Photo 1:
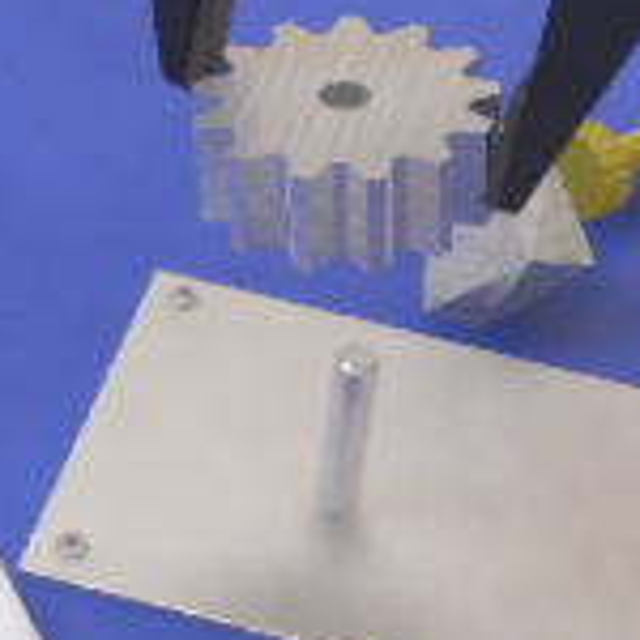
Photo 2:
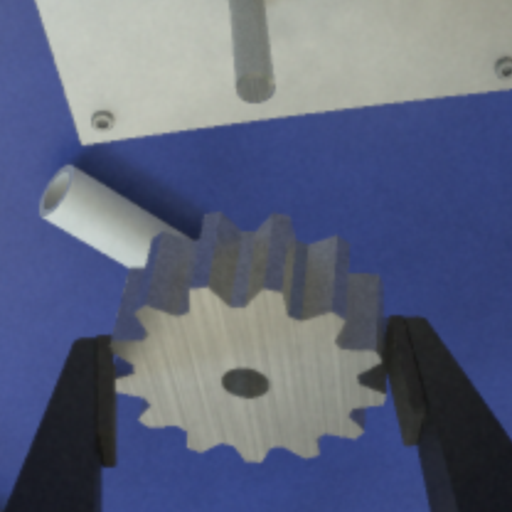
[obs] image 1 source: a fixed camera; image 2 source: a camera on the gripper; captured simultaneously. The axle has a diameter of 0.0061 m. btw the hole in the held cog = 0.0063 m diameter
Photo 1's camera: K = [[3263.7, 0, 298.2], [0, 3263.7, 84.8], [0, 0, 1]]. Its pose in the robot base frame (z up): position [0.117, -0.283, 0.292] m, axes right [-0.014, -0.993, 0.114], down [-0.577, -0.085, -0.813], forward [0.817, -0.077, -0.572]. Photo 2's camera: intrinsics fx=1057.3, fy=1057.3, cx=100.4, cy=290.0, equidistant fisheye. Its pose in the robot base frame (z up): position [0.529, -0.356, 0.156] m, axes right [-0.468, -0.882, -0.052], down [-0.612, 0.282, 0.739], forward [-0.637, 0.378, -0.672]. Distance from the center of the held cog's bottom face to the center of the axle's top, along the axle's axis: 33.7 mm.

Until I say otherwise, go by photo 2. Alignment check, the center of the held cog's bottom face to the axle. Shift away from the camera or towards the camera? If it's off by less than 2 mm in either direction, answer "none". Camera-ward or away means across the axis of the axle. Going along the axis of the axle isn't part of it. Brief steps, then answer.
Photo 2: leading end at (256, 308), axle at (255, 90)
Photo 1: leading end at (346, 188), axle at (358, 355)
Let g be the gap along the axis, d the offset away from photo 2's camera, and s the offset to the right in photo 2
s ≈ -2.4 mm
In photo 2 it looks 29.3 mm out along the axis: 0.6 g + 0.8 d + 0.01 s = 29.3
In photo 1 it looks 19.3 mm out along the axis: 0.77 g - 0.62 d - 0.12 s = 19.3
Solving: g = 33.8 mm, d = 11.3 mm
So: Towards
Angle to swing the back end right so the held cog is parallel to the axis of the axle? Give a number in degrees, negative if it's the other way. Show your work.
Leading end at (256, 308)
10 mm back along its center line: (248, 365)
If it were straight, that would be at (259, 366)
The difference has a component of 11.4 px left
At about 7.68 px/mm, that's 11.4 / 7.68 = 1.5 mm
Its back end leans asin(1.5 / 10) = 9° that way, so its leading end points right
So: +9
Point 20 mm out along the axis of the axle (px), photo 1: (378, 231)
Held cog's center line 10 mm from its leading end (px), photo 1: (345, 116)
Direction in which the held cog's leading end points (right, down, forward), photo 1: [0.02, 0.85, 0.52]
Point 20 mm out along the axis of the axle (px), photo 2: (264, 177)
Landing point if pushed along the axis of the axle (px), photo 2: (245, 148)
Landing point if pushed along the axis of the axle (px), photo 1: (313, 403)
